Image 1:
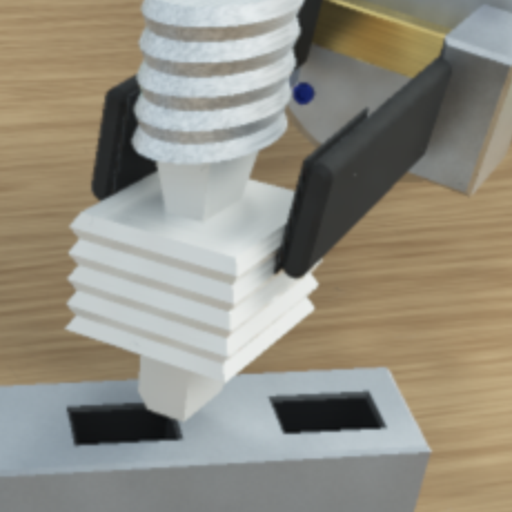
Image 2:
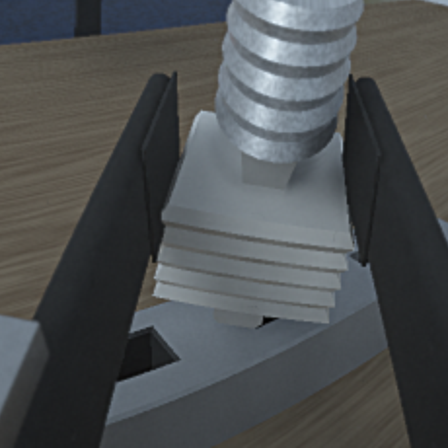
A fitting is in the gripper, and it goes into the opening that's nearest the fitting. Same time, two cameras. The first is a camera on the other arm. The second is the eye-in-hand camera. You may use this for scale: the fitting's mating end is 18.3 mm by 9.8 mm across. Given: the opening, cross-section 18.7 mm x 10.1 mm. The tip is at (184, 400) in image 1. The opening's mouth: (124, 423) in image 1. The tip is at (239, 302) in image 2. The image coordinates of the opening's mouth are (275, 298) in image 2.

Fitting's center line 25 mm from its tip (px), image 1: (197, 275)
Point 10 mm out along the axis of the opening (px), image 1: (127, 379)
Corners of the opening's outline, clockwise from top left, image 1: (71, 408), (168, 403), (178, 437), (78, 442)
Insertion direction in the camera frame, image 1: [-0.04, 0.75, 0.66]
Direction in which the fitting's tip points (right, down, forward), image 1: [-0.05, 0.83, 0.55]
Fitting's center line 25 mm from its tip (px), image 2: (255, 218)
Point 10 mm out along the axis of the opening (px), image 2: (280, 266)
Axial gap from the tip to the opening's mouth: 4.4 mm
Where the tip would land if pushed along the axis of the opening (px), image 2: (237, 316)
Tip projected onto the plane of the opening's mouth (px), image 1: (182, 418)
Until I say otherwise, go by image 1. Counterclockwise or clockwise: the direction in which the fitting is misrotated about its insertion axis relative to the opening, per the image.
counterclockwise
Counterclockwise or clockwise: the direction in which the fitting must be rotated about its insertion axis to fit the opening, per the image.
clockwise
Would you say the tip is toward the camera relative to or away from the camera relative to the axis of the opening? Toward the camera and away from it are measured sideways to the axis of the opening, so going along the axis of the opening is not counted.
Away
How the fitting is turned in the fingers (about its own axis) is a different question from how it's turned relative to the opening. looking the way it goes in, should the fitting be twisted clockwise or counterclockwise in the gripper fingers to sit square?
counterclockwise
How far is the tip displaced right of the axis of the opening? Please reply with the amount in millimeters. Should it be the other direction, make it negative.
10.7
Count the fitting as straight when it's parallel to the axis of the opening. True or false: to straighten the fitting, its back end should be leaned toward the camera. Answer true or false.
true
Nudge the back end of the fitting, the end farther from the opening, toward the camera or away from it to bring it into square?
Toward the camera
